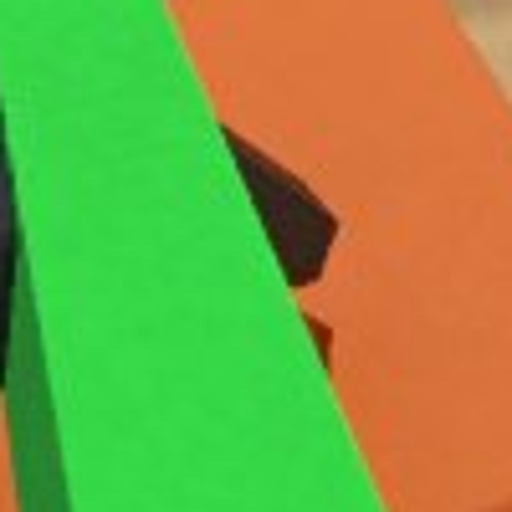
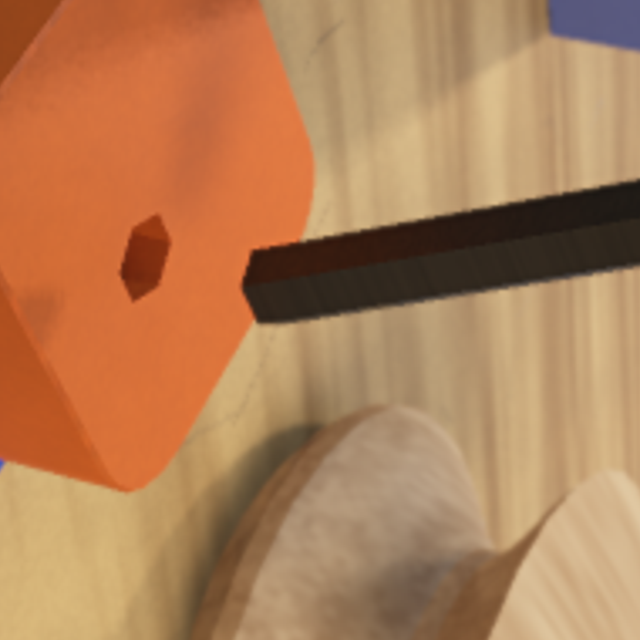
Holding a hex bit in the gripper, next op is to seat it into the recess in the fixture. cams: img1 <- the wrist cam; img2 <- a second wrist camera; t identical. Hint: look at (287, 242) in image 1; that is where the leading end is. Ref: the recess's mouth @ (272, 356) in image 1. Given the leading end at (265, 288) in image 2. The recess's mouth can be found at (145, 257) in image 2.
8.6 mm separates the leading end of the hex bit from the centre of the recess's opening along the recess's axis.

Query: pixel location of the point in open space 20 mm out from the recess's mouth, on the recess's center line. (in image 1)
(229, 180)
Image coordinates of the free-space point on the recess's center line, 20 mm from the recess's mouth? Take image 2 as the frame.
(390, 313)
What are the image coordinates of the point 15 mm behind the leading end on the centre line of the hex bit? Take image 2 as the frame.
(428, 259)
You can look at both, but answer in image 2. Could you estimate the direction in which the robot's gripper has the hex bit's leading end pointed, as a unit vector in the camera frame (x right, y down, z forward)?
[-0.84, 0.18, 0.51]
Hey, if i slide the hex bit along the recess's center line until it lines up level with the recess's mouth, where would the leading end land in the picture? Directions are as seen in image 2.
(163, 264)
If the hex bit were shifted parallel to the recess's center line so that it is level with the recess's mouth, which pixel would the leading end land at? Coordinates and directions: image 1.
(303, 315)
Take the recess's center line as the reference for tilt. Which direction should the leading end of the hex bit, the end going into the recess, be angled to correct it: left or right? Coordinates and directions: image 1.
left
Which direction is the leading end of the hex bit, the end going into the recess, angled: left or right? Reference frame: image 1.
right
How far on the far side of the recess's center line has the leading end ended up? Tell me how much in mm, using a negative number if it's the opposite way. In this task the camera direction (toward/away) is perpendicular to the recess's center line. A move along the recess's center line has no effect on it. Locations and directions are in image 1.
1.9
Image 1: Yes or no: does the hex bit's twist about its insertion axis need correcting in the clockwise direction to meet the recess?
No
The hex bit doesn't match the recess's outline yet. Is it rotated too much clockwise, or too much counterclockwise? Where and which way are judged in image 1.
It's rotated too much clockwise.
